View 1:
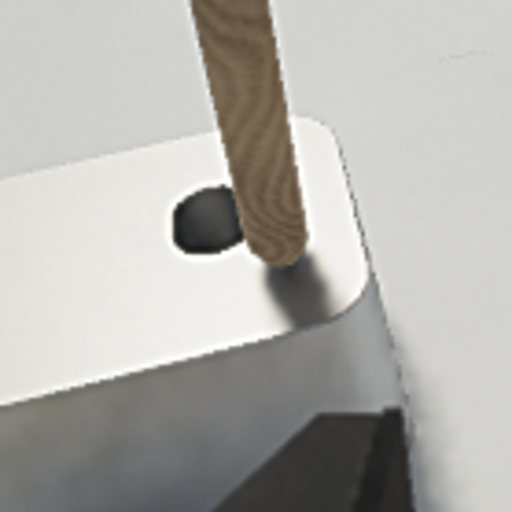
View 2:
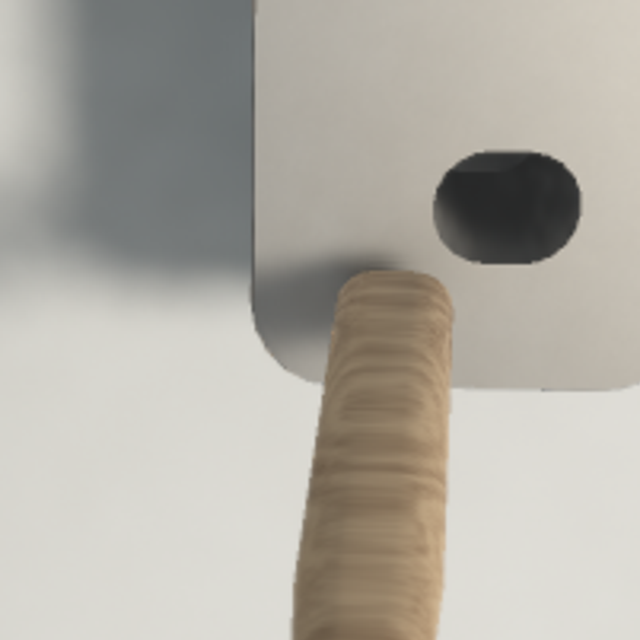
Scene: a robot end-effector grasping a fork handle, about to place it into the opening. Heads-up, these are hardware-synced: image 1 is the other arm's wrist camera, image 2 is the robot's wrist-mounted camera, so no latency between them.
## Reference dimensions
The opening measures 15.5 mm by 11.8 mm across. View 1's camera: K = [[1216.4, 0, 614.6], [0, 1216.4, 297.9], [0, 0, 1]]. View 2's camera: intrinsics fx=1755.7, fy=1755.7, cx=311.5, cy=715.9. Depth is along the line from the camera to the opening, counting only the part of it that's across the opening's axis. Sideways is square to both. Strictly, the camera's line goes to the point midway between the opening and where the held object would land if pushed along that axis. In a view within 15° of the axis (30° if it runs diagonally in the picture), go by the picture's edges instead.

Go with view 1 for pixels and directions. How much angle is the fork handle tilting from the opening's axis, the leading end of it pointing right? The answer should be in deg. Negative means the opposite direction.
-5

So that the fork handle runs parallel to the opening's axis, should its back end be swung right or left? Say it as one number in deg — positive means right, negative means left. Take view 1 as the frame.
-5

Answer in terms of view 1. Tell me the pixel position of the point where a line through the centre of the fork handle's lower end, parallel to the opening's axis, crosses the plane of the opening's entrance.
[281, 255]

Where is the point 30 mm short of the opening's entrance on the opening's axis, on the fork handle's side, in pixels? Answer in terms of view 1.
[144, 46]

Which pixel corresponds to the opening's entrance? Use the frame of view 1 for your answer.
[212, 219]

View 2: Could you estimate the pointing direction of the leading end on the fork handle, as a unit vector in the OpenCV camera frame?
[0.08, -0.62, 0.78]

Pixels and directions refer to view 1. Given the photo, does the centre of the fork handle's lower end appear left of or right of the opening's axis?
right

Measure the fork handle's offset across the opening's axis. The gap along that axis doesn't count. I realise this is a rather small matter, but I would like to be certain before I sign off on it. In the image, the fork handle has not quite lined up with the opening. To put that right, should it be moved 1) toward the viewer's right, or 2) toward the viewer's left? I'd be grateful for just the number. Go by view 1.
2

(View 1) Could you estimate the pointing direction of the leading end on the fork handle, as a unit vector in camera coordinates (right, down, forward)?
[-0.07, 0.65, 0.75]

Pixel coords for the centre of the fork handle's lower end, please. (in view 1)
[279, 248]

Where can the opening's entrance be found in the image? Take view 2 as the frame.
[507, 208]

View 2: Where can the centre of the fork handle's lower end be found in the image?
[396, 292]

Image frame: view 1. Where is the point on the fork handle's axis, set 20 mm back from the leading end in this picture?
[257, 140]

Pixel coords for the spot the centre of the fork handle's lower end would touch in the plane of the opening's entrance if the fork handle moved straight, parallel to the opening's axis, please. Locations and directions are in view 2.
[395, 288]

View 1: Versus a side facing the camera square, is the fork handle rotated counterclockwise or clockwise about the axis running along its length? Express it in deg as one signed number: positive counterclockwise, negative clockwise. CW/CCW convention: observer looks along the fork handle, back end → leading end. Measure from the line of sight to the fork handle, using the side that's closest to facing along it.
+1

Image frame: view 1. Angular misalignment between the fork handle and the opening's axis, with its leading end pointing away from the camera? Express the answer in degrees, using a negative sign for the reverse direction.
+5

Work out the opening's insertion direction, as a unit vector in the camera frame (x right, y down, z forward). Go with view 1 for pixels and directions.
[0.05, 0.69, 0.72]

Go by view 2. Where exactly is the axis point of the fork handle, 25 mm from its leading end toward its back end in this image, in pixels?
[385, 406]

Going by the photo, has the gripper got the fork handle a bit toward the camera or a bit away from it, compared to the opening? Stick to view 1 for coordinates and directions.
A bit toward the camera, 12 mm.

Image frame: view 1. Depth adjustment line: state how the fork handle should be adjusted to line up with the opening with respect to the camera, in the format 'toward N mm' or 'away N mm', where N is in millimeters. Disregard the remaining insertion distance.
away 12 mm

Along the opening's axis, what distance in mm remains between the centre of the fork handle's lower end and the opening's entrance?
1 mm
